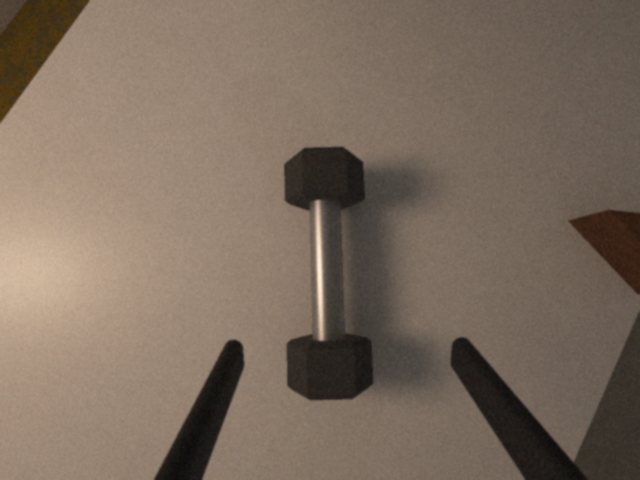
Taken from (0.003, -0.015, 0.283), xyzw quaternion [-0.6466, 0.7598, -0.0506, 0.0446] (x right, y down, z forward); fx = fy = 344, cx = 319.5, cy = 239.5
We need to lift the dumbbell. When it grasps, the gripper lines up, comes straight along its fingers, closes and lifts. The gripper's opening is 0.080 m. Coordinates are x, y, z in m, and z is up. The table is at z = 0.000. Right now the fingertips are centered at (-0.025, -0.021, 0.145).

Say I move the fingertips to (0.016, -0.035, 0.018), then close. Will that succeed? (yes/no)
yes

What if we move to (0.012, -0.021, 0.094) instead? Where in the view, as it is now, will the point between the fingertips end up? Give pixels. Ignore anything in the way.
(328, 268)

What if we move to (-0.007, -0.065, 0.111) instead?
(422, 290)

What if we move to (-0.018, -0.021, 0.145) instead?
(344, 336)

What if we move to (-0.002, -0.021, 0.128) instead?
(335, 295)

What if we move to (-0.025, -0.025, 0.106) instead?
(349, 337)

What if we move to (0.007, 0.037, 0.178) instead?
(147, 300)

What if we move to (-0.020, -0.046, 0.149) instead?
(409, 333)

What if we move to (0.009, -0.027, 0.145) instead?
(347, 266)
